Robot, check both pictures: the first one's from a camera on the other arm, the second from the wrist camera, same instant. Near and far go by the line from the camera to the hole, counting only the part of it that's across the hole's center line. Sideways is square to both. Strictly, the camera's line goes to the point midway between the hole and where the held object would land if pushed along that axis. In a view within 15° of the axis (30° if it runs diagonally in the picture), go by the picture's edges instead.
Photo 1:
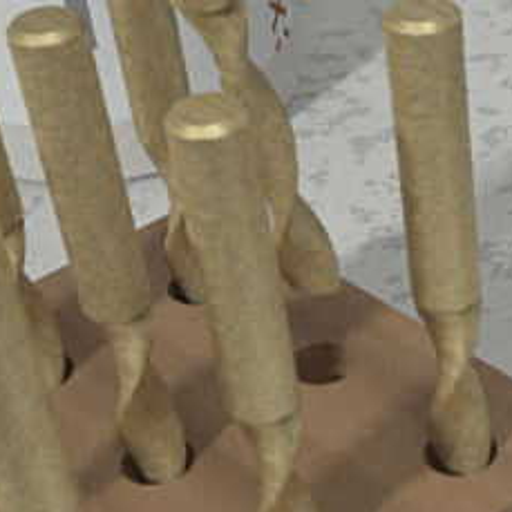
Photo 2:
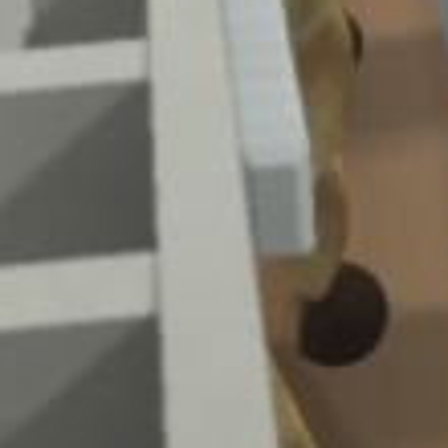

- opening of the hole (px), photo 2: (336,313)
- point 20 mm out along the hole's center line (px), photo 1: (297,204)
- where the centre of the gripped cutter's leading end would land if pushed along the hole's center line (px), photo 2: (326,319)
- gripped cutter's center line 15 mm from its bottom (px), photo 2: (300,140)
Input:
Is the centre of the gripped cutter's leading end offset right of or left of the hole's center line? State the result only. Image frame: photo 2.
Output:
left
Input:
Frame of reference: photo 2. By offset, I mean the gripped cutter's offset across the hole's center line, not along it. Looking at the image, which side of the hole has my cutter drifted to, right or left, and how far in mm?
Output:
Left, 1 mm
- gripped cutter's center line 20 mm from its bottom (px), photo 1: (257,132)
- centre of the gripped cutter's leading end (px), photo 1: (313,283)
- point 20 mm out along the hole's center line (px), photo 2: (280,179)
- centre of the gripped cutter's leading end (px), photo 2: (300,256)
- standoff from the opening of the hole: 10 mm
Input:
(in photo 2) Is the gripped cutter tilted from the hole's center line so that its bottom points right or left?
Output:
left
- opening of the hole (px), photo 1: (322,363)
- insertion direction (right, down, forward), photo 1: [0.02, 0.72, 0.70]
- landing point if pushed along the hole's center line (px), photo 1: (325,359)
